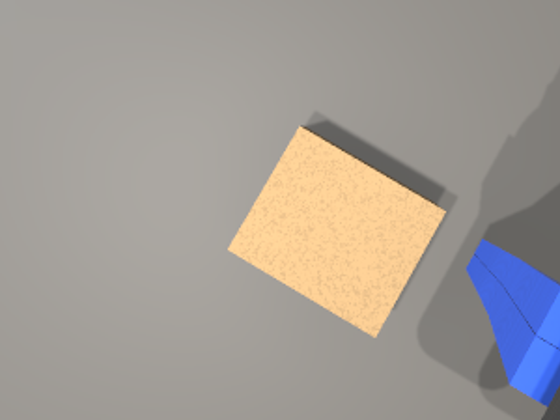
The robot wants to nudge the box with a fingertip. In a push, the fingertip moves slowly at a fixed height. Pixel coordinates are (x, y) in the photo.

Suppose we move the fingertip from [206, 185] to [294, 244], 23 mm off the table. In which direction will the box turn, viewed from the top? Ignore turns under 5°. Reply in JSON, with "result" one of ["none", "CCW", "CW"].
{"result": "CCW"}
